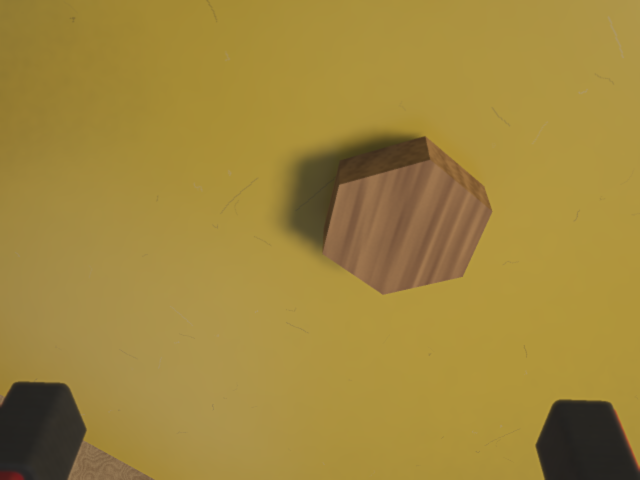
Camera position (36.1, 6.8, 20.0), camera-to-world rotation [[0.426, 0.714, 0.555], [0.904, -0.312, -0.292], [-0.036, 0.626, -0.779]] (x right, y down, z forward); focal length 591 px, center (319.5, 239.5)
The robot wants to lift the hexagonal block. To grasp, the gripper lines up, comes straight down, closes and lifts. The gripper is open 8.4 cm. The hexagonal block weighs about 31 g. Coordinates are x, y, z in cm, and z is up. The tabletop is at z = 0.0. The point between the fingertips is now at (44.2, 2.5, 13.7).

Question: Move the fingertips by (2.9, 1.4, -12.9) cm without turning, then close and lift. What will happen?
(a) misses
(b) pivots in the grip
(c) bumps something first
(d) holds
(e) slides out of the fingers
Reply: e

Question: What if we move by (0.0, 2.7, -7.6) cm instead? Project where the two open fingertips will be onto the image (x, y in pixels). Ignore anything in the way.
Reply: (256, 146) and (571, 154)

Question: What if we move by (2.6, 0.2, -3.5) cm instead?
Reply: (199, 345) and (535, 355)

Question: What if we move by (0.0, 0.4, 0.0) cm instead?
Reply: (98, 401) and (567, 417)

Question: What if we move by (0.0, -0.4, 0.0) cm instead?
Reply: (62, 412) and (520, 428)

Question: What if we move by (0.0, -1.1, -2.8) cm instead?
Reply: (83, 315) and (459, 326)

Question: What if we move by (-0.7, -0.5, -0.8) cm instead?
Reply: (50, 357) and (494, 371)
